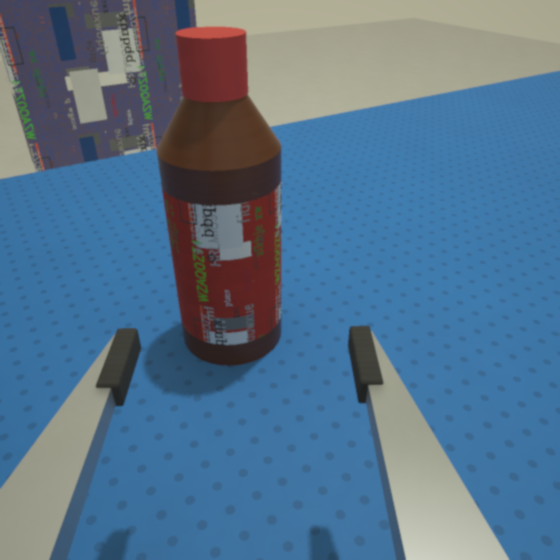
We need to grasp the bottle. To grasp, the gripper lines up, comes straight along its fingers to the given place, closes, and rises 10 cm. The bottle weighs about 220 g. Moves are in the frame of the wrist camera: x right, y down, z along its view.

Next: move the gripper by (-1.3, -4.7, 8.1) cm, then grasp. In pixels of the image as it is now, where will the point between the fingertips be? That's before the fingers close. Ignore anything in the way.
(228, 220)

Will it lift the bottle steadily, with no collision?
Yes

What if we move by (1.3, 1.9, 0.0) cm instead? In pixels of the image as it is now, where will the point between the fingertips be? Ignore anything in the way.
(285, 397)

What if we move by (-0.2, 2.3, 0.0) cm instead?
(237, 409)

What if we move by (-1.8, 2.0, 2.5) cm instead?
(200, 382)

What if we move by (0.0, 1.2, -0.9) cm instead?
(242, 378)
